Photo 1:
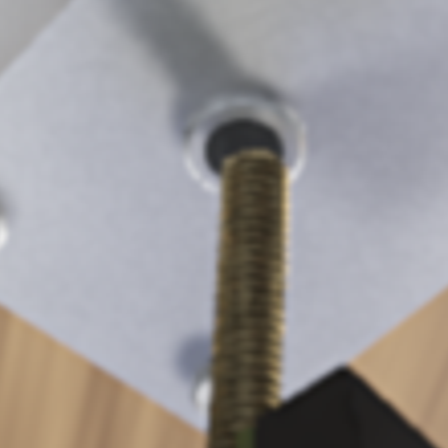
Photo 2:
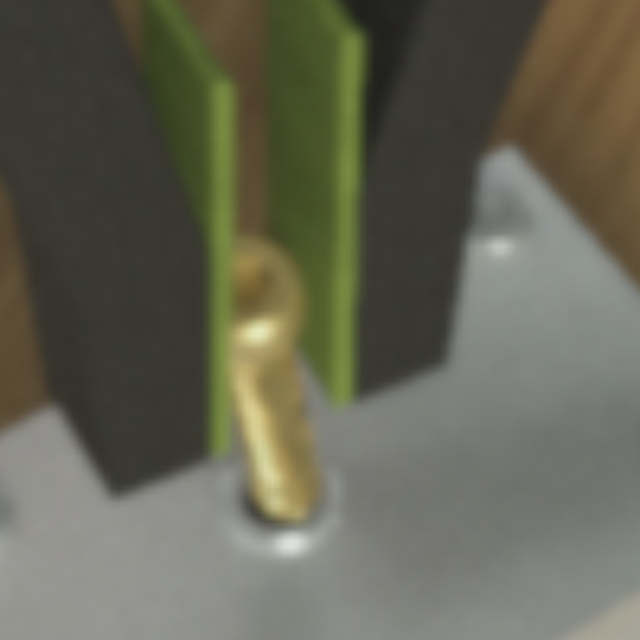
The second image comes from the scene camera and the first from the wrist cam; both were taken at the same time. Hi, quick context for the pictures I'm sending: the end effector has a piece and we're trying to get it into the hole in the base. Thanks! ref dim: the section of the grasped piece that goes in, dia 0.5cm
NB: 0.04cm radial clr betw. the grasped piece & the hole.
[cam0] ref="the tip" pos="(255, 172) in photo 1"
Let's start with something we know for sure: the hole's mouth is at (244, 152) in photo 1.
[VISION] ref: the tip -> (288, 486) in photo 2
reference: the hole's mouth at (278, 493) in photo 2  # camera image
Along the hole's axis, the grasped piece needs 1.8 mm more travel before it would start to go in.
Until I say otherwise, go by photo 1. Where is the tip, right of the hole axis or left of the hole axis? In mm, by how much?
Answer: right, 0.9 mm
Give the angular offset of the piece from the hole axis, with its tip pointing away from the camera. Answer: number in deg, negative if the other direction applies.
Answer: -12
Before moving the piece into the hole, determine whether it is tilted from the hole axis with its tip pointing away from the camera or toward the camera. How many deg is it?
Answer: toward, 12 degrees
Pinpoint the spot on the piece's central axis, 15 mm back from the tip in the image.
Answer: (247, 345)
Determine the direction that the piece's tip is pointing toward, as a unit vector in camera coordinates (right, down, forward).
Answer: [0.04, -0.87, 0.50]
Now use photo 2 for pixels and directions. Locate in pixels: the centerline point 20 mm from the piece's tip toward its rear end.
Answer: (262, 374)
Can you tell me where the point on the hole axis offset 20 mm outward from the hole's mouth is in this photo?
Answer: (272, 332)
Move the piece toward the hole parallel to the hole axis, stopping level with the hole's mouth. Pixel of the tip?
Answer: (288, 500)
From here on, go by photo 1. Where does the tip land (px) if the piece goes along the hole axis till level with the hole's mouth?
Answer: (256, 157)
